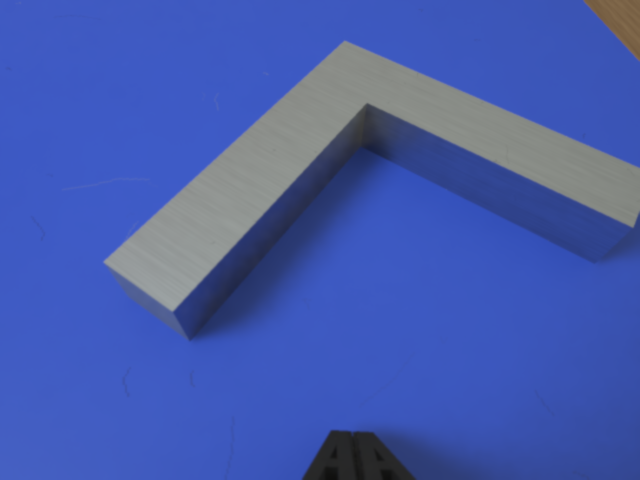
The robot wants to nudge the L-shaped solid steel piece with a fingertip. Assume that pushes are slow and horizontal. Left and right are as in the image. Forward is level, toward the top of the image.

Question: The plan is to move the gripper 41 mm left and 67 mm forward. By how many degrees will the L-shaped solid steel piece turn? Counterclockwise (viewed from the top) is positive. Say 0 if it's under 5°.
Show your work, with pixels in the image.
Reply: The push goes from (351, 443) to (212, 211).
In the image, it goes mostly up.
The center of mass is at (372, 165). Projected to the push's height, it's at (370, 174).
The push's line passes left of the center of mass.
Pushing up, left of the center of mass, turns it clockwise.
Answer: -18
